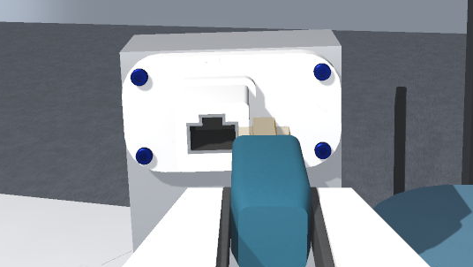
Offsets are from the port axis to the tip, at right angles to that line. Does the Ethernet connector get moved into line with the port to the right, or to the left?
left

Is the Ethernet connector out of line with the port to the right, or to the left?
right

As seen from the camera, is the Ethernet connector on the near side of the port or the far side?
near

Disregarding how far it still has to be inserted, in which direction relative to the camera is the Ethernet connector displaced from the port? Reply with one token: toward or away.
toward
